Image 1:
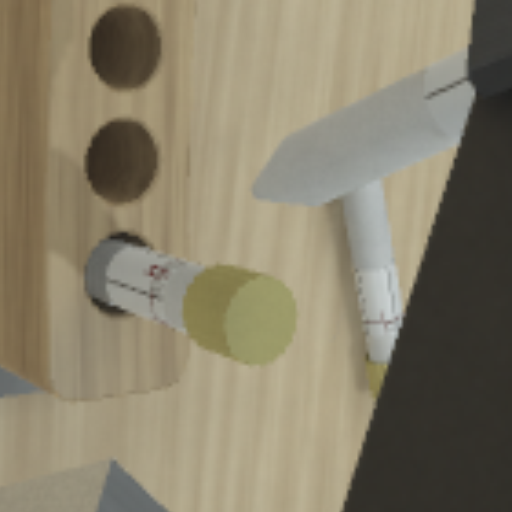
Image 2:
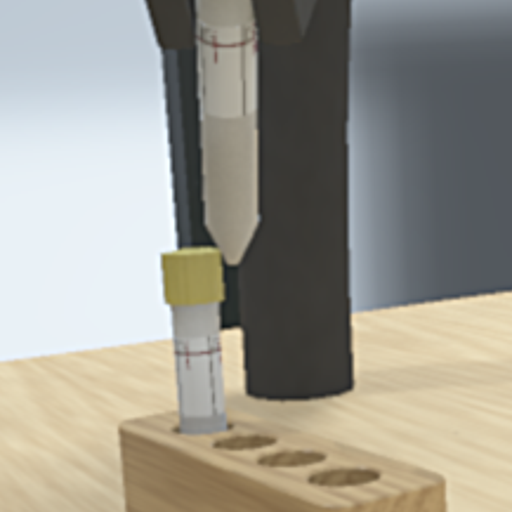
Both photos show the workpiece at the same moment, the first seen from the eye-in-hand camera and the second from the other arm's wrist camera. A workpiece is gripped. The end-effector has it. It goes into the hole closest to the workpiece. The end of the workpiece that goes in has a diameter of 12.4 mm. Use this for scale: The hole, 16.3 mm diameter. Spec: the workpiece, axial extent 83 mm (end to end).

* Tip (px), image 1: [257, 191]
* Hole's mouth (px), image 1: [123, 162]
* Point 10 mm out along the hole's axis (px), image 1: [150, 167]
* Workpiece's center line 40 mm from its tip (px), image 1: [444, 104]
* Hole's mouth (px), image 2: [244, 441]
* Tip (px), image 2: [232, 261]
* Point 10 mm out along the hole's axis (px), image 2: [242, 402]
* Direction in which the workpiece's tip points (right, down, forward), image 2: [-0.02, 0.78, 0.62]
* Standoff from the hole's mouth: 45.0 mm
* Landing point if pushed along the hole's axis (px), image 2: [245, 440]
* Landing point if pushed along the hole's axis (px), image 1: [122, 163]

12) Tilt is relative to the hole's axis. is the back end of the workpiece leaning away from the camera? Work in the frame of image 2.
no

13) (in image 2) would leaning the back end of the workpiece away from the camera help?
yes

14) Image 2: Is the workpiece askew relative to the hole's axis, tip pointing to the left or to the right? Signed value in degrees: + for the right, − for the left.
-2.0

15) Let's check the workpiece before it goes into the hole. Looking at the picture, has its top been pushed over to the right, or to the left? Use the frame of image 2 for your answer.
Right

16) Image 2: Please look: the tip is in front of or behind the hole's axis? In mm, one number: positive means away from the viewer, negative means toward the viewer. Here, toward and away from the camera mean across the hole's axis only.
+0.4
